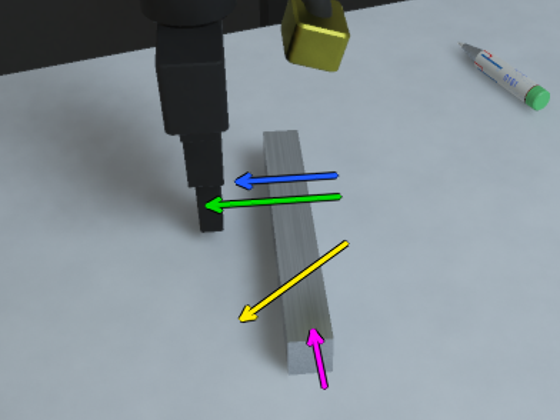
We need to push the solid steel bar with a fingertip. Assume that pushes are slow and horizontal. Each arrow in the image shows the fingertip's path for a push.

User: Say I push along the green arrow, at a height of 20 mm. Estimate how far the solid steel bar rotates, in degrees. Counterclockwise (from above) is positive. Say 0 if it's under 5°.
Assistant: 40
